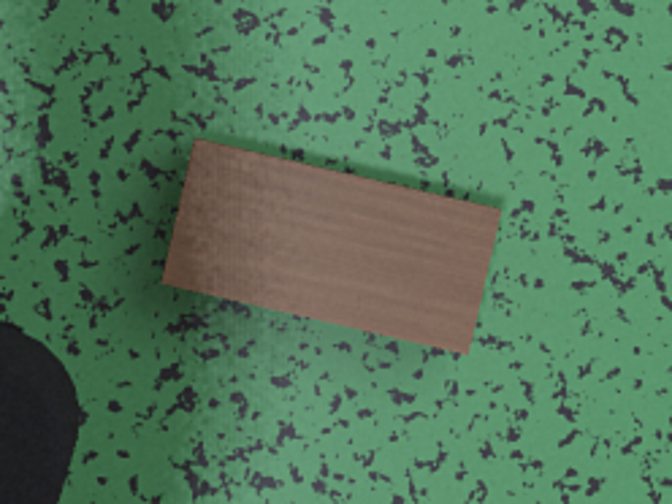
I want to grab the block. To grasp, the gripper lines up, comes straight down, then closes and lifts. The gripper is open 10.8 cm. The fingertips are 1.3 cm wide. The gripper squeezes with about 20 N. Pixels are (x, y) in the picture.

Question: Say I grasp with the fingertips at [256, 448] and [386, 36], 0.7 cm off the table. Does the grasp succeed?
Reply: Yes
